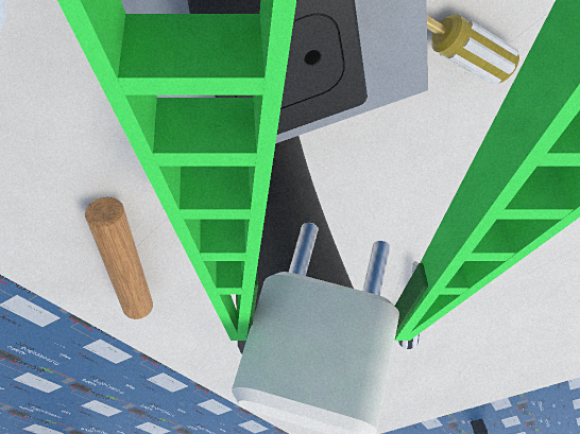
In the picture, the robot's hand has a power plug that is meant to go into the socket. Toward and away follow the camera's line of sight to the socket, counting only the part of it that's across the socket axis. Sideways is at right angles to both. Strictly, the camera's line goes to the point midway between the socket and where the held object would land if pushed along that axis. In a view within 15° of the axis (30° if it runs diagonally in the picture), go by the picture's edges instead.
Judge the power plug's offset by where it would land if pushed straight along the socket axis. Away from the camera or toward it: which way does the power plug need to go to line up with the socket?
away
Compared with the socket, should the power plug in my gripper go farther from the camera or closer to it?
It should go farther from the camera.
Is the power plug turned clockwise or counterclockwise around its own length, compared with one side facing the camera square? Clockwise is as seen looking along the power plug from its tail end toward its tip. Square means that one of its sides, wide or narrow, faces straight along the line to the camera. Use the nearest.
Clockwise
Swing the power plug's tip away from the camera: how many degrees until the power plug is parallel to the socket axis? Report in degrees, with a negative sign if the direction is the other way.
0.4
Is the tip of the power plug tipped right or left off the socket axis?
Right
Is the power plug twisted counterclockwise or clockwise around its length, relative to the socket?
Clockwise
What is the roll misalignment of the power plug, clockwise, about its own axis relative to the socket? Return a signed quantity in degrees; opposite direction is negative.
19.8
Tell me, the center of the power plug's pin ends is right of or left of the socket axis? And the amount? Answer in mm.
Right, 3.1 mm
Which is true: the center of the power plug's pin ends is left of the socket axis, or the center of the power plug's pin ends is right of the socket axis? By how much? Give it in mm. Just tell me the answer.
Right, 3.1 mm
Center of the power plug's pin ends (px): (345, 235)
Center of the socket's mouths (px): (285, 68)
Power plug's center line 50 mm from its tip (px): (301, 415)
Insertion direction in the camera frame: [-0.10, -0.84, 0.53]
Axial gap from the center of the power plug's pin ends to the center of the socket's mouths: 81.0 mm
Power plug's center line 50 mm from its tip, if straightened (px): (399, 413)
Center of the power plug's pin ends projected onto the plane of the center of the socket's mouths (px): (290, 52)
